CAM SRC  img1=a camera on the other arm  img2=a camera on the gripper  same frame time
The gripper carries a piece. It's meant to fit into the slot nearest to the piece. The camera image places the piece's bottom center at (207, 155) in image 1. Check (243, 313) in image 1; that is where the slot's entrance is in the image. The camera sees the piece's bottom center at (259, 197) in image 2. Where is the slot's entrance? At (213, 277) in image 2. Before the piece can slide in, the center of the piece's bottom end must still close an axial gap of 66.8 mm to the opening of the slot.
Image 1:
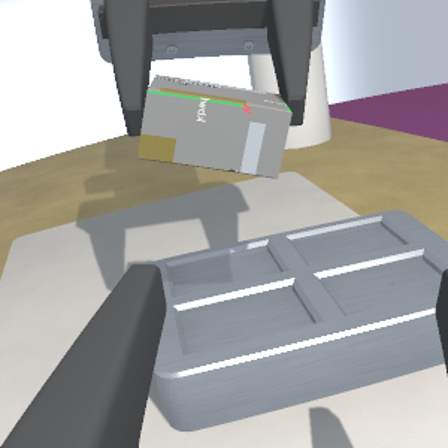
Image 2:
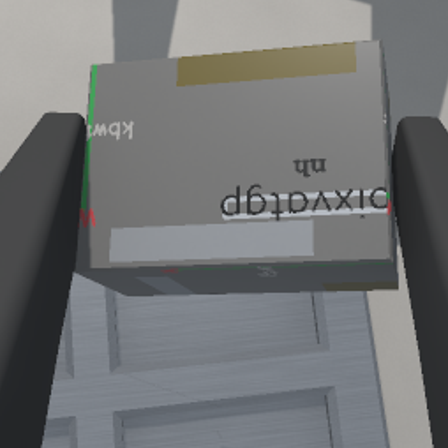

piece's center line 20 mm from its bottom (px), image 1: (217, 100)
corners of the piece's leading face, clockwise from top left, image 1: (147, 135), (266, 153), (276, 178), (138, 158)
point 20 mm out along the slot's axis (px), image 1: (235, 268)
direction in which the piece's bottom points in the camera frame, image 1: [-0.22, 0.87, 0.45]
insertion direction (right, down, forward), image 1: [0.11, 0.88, 0.47]
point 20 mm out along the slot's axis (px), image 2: (220, 265)
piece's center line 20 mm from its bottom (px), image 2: (233, 161)
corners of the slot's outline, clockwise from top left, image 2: (108, 213), (302, 197), (321, 343), (117, 365)
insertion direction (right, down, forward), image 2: [-0.11, 0.28, 0.95]
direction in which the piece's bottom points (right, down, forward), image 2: [0.21, 0.32, 0.92]
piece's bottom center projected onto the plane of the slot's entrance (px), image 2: (225, 259)
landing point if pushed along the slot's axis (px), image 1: (237, 320)

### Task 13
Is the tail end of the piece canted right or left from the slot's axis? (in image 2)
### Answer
left

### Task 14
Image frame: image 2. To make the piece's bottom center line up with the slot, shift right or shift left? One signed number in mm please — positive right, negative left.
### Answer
-3

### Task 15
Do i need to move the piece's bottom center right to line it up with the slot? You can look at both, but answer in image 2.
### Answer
no

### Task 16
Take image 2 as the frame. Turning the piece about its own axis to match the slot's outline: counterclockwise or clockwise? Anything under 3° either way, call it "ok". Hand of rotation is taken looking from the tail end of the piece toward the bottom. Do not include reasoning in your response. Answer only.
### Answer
counterclockwise

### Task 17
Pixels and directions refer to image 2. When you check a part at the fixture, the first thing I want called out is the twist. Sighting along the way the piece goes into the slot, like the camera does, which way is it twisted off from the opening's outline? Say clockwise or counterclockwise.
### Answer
clockwise

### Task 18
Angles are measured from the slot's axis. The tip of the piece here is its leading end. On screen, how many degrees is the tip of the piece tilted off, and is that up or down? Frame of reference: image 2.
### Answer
2°, down

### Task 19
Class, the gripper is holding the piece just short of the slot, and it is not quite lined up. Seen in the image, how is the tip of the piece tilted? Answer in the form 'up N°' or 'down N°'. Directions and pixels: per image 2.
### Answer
down 2°

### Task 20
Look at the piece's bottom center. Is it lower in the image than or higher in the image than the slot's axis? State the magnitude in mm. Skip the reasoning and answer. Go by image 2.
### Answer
higher, 5 mm

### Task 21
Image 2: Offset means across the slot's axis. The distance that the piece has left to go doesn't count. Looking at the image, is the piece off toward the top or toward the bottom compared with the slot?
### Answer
It's off toward the top of the image.

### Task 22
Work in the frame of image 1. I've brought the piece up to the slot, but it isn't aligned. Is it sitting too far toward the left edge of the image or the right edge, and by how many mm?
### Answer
The left edge, 3 mm

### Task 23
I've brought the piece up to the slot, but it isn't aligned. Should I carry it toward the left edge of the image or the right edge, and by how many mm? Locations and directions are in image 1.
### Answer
The right edge, 3 mm
